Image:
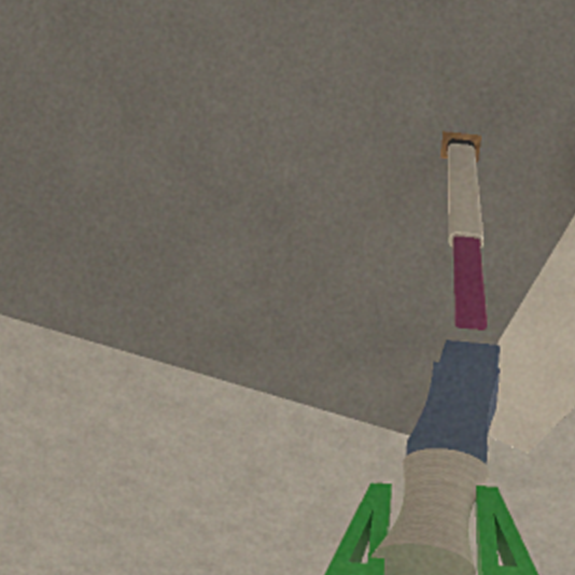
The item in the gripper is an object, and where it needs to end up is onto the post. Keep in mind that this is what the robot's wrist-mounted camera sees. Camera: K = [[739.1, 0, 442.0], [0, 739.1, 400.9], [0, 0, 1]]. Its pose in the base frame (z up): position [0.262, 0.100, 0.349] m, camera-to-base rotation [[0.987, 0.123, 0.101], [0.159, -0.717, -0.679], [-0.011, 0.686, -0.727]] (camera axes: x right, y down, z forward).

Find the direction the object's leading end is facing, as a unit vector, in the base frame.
[0.16, -0.23, -0.96]
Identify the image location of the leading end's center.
[471, 357]
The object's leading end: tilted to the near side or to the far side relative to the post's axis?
far side
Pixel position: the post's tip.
[471, 323]
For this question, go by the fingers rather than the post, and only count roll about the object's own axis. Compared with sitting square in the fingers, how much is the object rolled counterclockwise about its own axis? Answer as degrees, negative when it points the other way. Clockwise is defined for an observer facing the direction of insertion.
-1
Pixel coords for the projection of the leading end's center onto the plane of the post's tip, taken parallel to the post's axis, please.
[470, 334]
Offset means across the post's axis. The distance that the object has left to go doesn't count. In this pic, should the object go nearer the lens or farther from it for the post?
Nearer
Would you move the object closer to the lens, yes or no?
Yes
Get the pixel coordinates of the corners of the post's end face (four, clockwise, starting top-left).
[455, 317], [488, 320], [486, 330], [454, 327]
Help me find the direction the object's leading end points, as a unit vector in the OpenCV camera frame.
[0.13, -0.47, 0.87]
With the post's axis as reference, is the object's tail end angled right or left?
left
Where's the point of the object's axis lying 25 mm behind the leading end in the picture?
[462, 396]
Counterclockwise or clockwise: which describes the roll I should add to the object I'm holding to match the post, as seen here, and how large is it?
Clockwise, 4°.
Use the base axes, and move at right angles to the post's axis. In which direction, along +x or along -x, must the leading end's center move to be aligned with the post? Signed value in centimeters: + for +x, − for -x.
-0.05
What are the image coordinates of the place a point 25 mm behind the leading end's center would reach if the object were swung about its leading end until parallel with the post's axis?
[474, 408]
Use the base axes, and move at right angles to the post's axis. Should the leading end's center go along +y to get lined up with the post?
yes
